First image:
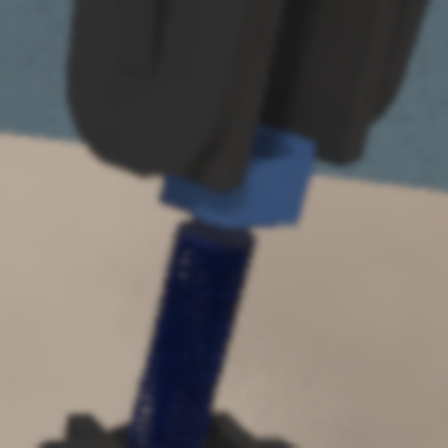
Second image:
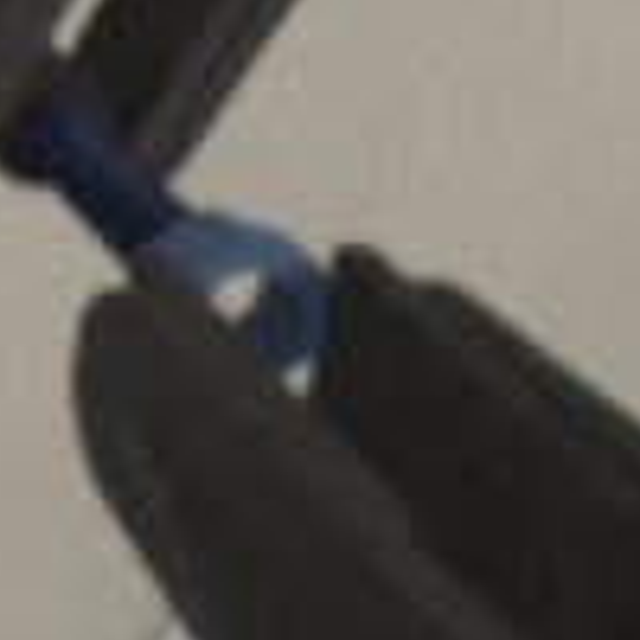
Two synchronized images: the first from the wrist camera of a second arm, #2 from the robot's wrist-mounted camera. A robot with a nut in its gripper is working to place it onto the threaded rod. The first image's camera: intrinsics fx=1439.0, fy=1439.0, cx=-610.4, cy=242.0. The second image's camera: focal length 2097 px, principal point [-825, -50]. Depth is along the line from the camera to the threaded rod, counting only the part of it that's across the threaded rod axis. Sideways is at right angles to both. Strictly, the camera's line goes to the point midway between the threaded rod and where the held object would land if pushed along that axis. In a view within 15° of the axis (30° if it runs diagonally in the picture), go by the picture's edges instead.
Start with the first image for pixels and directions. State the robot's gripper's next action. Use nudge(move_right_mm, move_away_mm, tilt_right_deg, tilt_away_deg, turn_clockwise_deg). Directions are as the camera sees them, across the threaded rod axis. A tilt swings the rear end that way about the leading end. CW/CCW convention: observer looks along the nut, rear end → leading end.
nudge(-0.2, 0.2, 0, 0, 0)
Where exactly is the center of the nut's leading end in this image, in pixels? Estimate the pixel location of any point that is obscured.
[227, 203]
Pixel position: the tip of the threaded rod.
[216, 231]
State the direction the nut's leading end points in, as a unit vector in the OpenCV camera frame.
[0.01, 0.90, 0.43]
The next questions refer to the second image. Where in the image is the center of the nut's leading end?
[206, 282]
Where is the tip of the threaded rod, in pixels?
[186, 267]
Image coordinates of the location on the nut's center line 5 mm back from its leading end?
[245, 321]
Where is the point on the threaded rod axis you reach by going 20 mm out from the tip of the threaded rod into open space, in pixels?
[357, 440]
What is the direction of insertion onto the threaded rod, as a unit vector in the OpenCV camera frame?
[-0.02, -0.33, 0.94]
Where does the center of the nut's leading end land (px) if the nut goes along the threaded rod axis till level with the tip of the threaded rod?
[187, 262]
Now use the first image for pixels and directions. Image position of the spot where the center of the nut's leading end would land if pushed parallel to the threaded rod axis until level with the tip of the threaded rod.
[219, 232]
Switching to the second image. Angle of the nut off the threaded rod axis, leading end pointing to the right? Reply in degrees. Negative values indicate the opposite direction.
0
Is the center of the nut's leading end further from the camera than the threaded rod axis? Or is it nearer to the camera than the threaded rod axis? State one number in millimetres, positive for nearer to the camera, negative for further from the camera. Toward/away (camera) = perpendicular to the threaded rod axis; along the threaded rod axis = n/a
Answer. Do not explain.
0.2
